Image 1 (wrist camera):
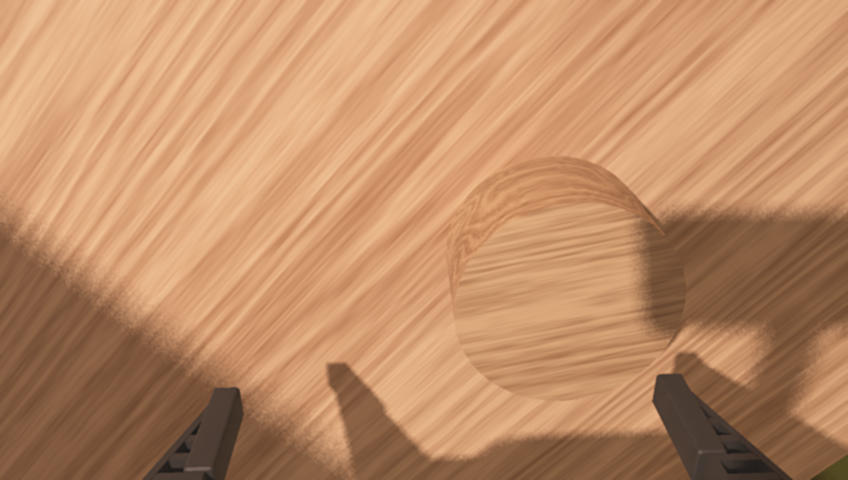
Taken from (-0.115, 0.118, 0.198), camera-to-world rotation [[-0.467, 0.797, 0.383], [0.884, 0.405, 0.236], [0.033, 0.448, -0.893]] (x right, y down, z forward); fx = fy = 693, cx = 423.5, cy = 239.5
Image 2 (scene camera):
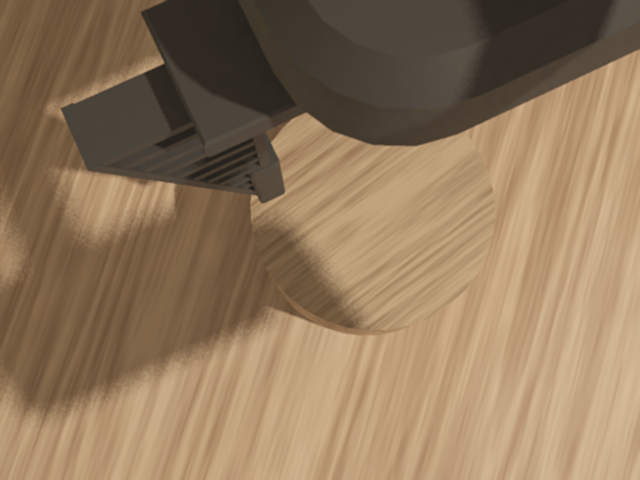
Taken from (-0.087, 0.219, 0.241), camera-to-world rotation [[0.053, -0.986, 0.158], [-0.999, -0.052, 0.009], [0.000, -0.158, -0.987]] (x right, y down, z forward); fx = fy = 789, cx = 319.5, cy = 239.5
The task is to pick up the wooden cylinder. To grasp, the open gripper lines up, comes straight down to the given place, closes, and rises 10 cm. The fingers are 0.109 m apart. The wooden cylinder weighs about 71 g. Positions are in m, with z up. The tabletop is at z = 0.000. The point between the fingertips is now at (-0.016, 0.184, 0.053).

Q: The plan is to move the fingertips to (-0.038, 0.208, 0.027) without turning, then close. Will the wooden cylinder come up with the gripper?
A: Yes

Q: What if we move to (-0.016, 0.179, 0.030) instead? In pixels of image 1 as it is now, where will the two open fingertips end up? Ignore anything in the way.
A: (241, 341) and (612, 330)

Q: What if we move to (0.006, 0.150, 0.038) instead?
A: (110, 377) and (493, 365)

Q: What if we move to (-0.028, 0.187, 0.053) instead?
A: (271, 371) and (691, 358)

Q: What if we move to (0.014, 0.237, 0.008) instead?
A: (377, 429) and (680, 419)

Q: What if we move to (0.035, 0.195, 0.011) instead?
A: (242, 434) and (553, 424)

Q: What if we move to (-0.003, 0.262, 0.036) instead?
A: (470, 478) and (808, 466)

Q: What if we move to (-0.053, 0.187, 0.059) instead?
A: (304, 311) and (761, 297)
